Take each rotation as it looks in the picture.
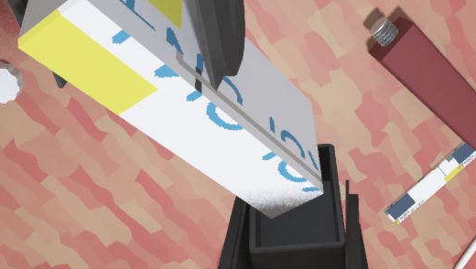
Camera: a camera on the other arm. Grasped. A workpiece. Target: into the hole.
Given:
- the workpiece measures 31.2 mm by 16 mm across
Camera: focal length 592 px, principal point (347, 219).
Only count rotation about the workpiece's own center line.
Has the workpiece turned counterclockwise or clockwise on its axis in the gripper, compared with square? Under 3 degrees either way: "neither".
Counterclockwise
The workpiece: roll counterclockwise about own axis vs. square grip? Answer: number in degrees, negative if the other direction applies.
13
